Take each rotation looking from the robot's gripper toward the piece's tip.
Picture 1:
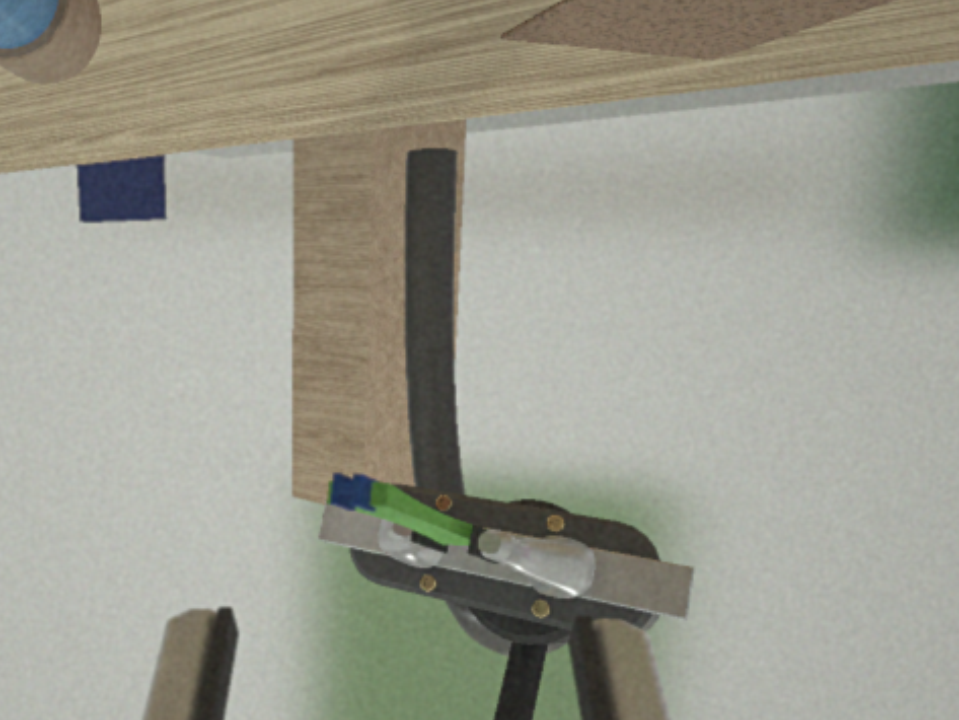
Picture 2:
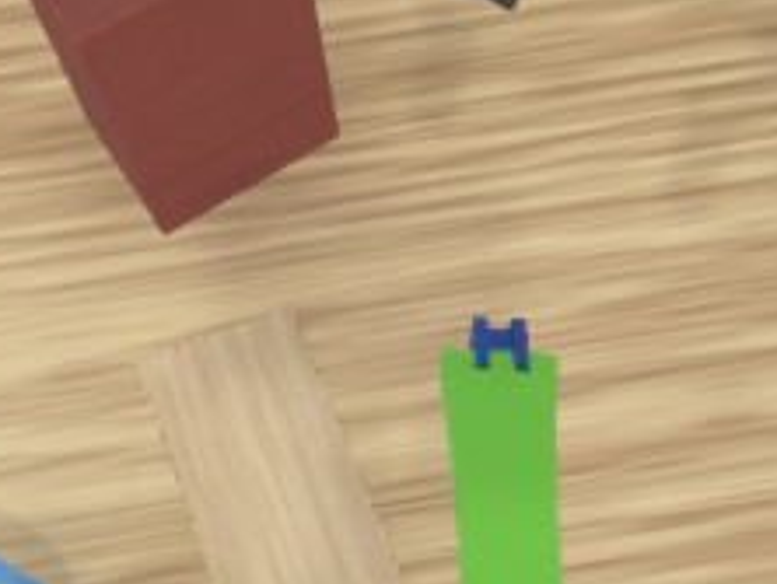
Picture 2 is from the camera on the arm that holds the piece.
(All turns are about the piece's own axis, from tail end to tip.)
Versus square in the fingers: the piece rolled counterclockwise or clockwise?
clockwise
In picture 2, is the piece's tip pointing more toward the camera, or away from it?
away
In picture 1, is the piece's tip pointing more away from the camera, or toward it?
toward
